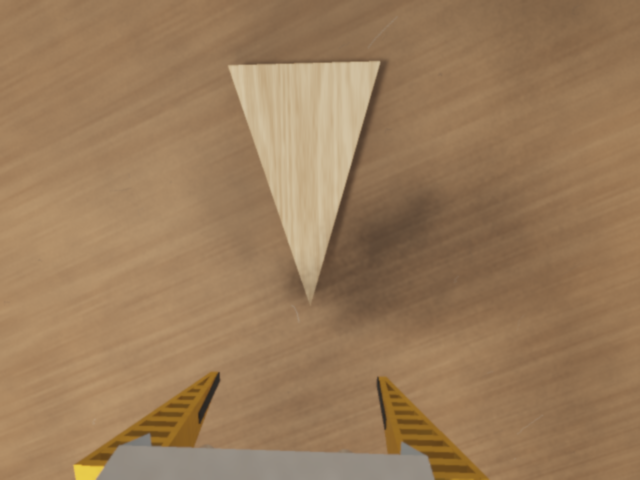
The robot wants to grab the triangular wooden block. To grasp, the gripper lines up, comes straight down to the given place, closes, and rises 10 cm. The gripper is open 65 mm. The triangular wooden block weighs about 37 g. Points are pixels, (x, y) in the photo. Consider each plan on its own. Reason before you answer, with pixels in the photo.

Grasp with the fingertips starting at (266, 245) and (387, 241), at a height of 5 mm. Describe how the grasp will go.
Way in: clear.
The fingers overlap it by 10 mm from their tips.
Width at the pads: 19 mm
Once gripped, the pads press on it about 15° from head-on.
Weight: about 37 g
Center of mass: (307, 151), 48 mm horizontally from the middle of where it's gripped
The pads can hold that.
Answer: It's held firmly, and lifts cleanly.

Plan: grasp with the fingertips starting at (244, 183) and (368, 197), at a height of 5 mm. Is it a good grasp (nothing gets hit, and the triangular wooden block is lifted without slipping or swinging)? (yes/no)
Way in: clear.
The fingers overlap it by 10 mm from their tips.
Width at the pads: 36 mm
Once gripped, the pads press on it about 15° from head-on.
Weight: about 37 g
Center of mass: (307, 151), 20 mm horizontally from the middle of where it's gripped
The pads can hold that.
Answer: yes

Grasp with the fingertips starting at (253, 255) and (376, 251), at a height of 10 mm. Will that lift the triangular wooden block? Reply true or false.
Way in: clear.
The fingers overlap it by 4 mm from their tips.
Width at the pads: 16 mm
Once gripped, the pads press on it about 15° from head-on.
Weight: about 37 g
Center of mass: (307, 151), 53 mm horizontally from the middle of where it's gripped
The pads can hold that.
Answer: true

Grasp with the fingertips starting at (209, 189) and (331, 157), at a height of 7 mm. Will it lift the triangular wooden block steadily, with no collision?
Way in: a finger hits the triangular wooden block at (332, 162).
Answer: No

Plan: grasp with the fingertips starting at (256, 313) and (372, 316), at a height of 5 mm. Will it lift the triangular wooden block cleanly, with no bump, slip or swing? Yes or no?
Way in: clear.
Between the pads: nothing. They close 8 mm to the side of it.
Answer: No

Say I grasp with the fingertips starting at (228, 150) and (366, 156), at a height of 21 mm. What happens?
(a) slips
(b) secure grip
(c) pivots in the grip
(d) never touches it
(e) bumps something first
Way in: clear.
Between the pads: nothing. They close 6 mm short of it.
Answer: d
